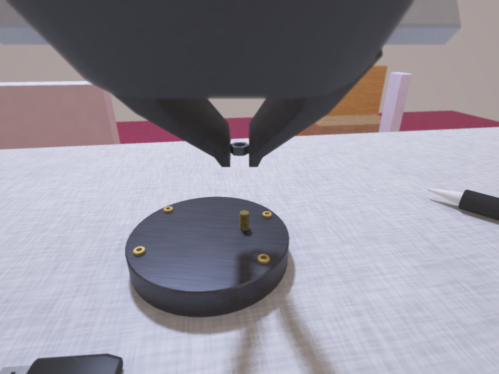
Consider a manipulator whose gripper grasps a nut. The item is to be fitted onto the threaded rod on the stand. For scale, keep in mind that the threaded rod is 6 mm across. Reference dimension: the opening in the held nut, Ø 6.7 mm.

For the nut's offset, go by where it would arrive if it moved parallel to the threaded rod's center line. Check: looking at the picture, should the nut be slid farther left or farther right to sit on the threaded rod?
Farther right

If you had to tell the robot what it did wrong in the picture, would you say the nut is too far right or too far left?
I'd say it's too far left.

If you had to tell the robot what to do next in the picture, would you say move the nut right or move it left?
I'd say move it right.
